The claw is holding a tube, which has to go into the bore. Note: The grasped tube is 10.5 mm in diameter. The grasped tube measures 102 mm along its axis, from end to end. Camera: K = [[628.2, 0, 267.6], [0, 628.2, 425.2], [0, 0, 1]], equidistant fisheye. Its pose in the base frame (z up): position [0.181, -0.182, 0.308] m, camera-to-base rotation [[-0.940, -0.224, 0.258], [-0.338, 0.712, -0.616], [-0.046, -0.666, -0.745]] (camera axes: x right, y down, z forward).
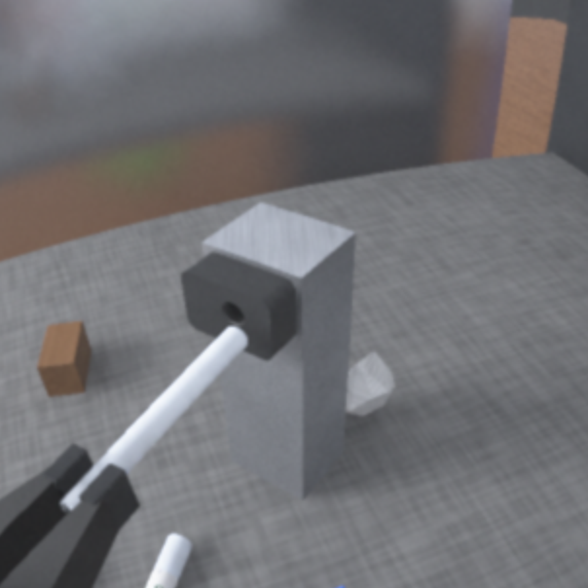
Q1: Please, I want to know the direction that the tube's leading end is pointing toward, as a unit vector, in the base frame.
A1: [-0.22, -0.98, 0.02]

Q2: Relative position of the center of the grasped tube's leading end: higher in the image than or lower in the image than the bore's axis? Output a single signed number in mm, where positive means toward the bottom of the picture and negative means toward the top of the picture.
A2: 8.5

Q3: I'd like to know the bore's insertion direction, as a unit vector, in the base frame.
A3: [-0.28, -0.96, 0.00]

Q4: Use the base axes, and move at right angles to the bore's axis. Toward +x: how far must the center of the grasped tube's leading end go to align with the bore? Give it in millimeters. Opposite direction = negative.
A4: 8.5

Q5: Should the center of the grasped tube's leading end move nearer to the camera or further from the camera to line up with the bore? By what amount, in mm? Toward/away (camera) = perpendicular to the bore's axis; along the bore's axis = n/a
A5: 3.7 mm further

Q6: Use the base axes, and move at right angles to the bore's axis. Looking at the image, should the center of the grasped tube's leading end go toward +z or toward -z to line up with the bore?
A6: +z

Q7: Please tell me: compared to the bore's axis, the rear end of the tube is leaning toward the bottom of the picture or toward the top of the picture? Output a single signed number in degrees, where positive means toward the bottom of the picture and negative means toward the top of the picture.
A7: 4

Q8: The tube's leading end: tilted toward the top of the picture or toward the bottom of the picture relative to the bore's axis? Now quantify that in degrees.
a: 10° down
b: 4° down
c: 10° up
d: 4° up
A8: d
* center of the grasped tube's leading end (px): (237, 337)
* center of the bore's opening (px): (233, 314)
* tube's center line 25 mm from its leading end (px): (201, 373)
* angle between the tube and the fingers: 0°
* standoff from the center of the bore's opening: 8.9 mm
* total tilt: 4°
